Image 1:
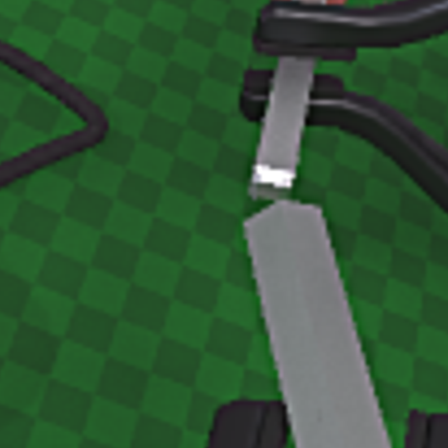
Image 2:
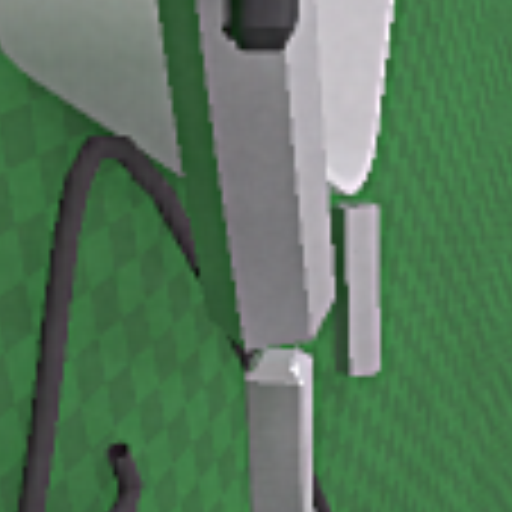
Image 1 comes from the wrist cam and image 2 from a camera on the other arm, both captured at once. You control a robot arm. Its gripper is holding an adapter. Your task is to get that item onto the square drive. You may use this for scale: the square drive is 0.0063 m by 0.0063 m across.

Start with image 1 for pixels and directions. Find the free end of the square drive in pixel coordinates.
[269, 191]

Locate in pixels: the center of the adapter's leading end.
[283, 227]

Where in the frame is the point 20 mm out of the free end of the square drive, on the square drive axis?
[251, 287]

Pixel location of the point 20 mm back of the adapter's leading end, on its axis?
[311, 335]

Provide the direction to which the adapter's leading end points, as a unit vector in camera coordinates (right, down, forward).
[-0.30, -0.69, 0.66]

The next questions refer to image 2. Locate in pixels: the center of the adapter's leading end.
[271, 308]

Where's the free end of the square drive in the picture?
[278, 356]

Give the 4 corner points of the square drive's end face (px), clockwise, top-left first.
[259, 343], [306, 346], [298, 369], [249, 365]

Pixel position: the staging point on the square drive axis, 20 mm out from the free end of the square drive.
[276, 175]

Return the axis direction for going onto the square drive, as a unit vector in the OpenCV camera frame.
[-0.06, 0.92, 0.39]

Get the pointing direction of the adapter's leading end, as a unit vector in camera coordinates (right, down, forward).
[-0.02, 0.75, 0.66]

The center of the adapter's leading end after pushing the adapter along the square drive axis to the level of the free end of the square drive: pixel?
[272, 369]

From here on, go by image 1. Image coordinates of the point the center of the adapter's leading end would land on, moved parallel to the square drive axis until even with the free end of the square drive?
[289, 195]

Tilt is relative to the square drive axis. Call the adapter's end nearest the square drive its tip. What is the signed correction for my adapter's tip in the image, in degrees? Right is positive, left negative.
18.0°

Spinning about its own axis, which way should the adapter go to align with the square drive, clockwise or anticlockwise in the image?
It should go clockwise.

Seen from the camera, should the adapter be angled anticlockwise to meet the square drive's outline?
No

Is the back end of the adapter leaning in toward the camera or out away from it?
away

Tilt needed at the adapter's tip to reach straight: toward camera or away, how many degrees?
Away, 2.3°
